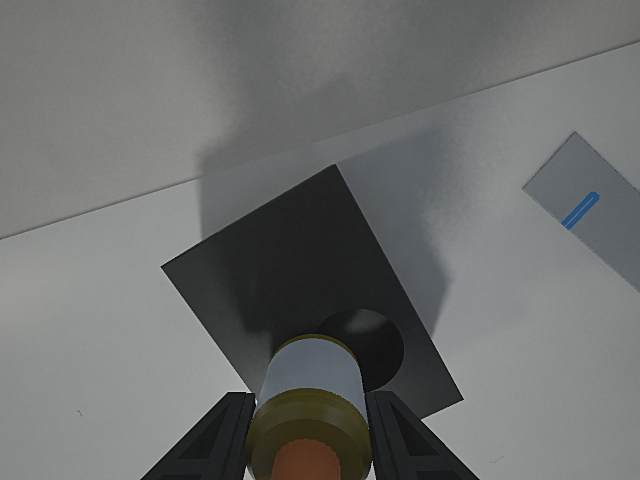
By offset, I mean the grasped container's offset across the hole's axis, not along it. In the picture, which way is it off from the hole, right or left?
left
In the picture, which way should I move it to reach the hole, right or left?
right
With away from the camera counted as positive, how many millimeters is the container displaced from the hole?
5 mm
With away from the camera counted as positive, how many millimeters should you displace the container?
-5 mm
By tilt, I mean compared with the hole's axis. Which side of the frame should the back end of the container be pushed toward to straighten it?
Right
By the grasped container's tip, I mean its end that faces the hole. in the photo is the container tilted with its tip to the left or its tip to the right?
right
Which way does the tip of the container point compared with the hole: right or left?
Right
